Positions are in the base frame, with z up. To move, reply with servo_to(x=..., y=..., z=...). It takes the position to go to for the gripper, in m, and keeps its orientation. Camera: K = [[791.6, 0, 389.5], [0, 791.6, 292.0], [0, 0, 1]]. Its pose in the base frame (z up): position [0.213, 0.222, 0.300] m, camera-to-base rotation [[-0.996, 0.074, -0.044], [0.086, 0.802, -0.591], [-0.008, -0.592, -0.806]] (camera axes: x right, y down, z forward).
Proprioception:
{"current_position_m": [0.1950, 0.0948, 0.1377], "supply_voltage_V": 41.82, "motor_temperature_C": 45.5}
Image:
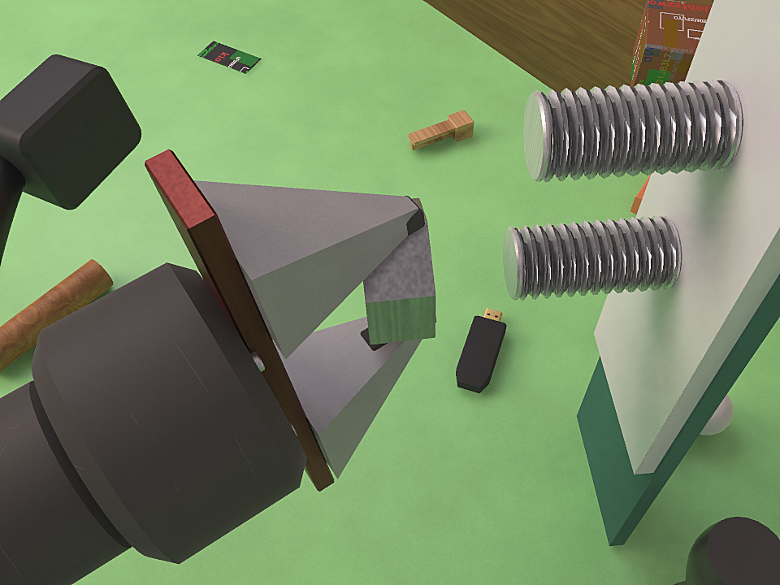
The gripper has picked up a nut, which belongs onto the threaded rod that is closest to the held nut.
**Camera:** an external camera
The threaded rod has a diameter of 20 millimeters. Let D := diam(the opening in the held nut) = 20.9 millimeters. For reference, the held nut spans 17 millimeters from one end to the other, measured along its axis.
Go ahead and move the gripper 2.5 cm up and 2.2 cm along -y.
servo_to(x=0.1950, y=0.0728, z=0.1627)
